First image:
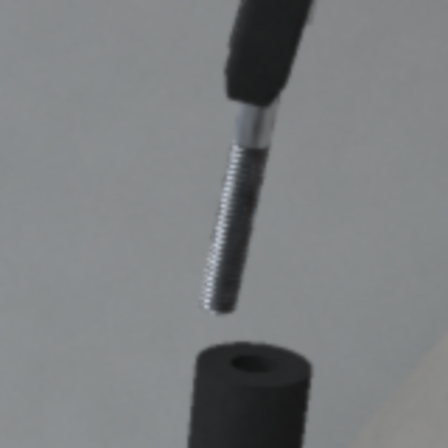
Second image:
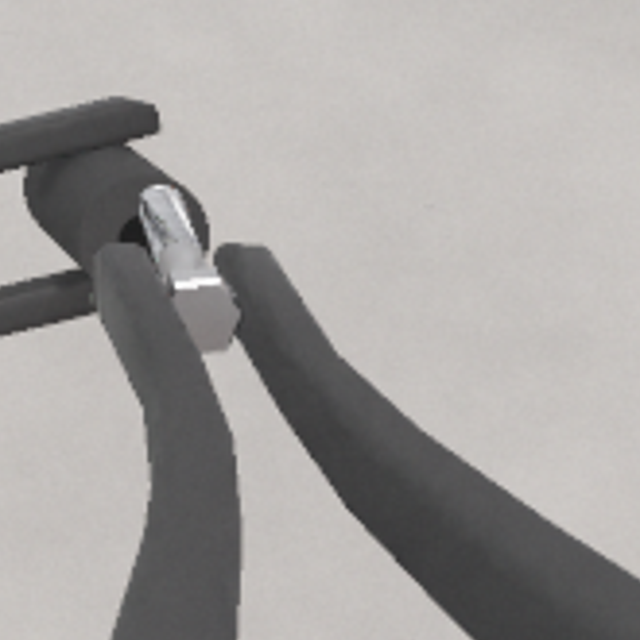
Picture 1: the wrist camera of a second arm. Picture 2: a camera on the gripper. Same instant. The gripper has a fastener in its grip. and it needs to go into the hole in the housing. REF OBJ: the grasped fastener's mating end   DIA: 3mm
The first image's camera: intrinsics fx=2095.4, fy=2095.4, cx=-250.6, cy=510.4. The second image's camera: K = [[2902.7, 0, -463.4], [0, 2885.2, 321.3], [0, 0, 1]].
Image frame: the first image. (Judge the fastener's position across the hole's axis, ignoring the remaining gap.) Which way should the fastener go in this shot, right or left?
It should go right.
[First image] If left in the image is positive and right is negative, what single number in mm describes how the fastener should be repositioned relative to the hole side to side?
-3.3 mm
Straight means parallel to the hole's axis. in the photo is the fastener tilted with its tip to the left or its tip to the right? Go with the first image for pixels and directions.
left
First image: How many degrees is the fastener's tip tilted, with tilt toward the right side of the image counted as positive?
-5°
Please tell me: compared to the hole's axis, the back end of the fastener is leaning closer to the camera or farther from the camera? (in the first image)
closer
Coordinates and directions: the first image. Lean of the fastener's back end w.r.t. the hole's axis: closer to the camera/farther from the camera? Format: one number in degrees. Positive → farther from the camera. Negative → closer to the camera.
-7
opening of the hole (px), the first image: (253, 363)
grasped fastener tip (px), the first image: (217, 306)
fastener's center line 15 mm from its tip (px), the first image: (253, 131)
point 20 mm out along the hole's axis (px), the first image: (281, 119)
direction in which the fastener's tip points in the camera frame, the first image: [-0.05, 0.82, 0.57]
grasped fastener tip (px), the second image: (160, 204)
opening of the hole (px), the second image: (144, 239)
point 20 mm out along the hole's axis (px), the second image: (210, 297)
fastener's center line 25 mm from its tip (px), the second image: (198, 310)
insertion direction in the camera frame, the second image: [0.00, -0.21, 0.98]
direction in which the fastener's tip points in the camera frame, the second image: [0.11, -0.29, 0.95]
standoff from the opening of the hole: 4.7 mm
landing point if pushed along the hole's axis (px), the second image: (146, 193)
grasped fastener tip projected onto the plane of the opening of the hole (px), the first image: (212, 360)
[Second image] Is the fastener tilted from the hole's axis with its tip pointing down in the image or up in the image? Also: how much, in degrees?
up, 5°
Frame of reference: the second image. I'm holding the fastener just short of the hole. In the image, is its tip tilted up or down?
Up
